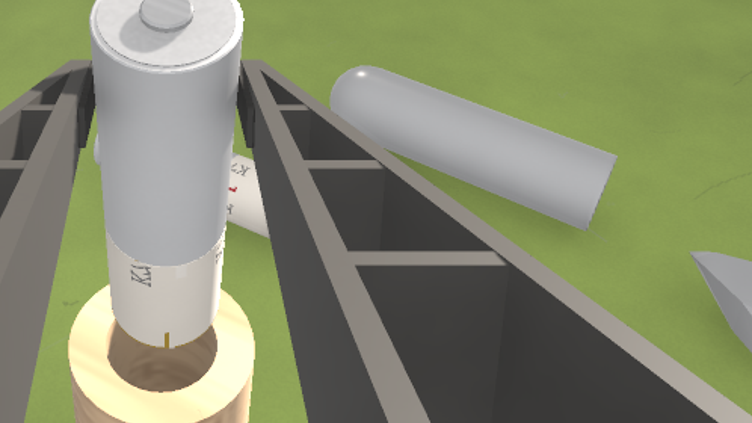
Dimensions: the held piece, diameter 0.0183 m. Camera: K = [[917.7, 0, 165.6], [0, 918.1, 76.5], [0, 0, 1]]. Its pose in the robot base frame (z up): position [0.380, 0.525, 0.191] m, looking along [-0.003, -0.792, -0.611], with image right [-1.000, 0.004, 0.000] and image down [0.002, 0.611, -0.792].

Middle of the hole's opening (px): (161, 342)
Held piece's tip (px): (165, 299)
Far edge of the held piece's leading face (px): (164, 253)
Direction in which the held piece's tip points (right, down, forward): [0.00, 0.69, 0.72]
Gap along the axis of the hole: 12.2 mm
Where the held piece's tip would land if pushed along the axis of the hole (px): (165, 343)

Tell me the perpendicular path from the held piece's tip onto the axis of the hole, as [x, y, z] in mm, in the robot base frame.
[0.6, -0.2, 0.0]

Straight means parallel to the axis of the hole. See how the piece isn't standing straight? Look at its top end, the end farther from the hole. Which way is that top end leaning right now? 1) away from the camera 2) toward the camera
2

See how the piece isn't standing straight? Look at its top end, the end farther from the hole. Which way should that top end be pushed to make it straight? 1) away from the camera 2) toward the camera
1

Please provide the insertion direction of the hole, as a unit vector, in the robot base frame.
[0.00, 0.00, -1.00]
